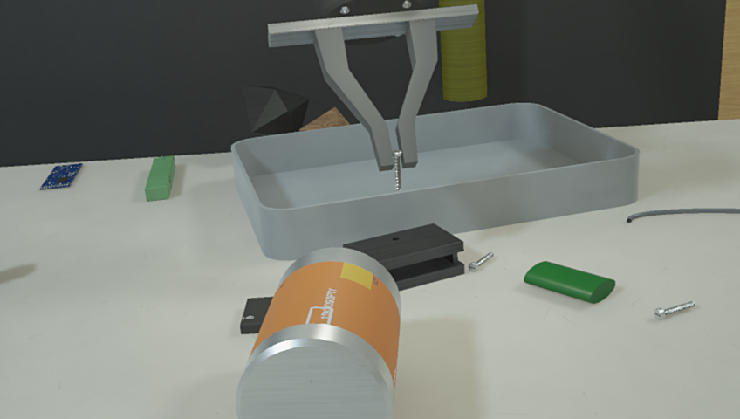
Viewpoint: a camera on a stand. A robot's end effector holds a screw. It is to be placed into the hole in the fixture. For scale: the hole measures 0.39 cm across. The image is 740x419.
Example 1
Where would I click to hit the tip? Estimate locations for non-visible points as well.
(398, 189)

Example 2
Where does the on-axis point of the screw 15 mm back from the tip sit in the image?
(397, 163)

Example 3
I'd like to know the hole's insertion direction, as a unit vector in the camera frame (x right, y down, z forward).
[0.07, 0.94, 0.34]

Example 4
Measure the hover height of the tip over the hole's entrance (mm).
28.8 mm

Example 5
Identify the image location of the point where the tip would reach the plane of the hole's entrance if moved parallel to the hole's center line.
(401, 239)

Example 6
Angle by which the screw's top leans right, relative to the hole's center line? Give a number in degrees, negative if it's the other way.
+1
